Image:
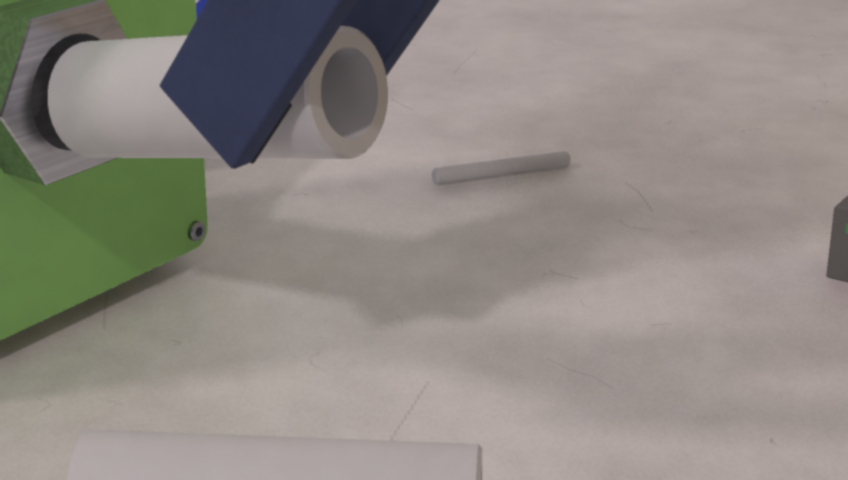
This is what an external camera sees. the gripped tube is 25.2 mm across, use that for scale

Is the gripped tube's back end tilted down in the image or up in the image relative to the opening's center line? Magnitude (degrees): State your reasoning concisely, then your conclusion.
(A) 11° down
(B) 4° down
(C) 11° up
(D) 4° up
Tip at (93, 99)
50 mm back along its center line: (264, 95)
If it were straight, that would be at (269, 143)
The difference has a component of 46.0 px up in the image
At about 5.02 px/mm, that's 46.0 / 5.02 = 9.2 mm
Its back end leans asin(9.2 / 50) = 11° that way, so its tip points down in the image
Final answer: C

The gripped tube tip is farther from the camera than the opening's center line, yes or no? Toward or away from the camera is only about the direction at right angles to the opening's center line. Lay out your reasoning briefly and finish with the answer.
Tip at (93, 99), opening at (76, 92)
Gap along the axis ≈ 4.1 mm
Pushed straight in, it lands at (80, 96)
Its miss has a component of 4.2 px farther from the camera
Scale that way ≈ 3.34 px/mm
Offset = 4.2 / 3.34 = 1.3 mm
Final answer: Yes

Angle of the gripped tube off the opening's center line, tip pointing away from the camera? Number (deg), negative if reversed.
+5

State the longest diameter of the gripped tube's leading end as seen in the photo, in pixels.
116 px

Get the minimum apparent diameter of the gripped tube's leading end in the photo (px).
88 px

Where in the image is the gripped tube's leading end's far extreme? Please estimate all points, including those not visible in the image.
(135, 109)

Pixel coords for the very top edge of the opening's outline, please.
(90, 34)

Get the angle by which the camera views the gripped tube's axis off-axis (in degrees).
42°

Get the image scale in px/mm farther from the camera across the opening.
3.4
